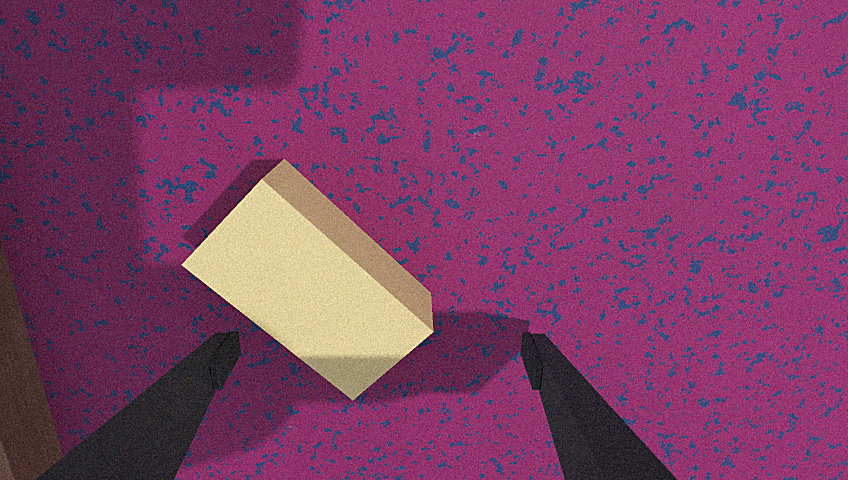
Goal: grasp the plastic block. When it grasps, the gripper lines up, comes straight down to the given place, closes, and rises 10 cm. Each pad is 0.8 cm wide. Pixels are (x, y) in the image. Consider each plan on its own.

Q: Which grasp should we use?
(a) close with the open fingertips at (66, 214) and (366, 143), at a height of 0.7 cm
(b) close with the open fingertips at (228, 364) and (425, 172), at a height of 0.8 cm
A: (b)
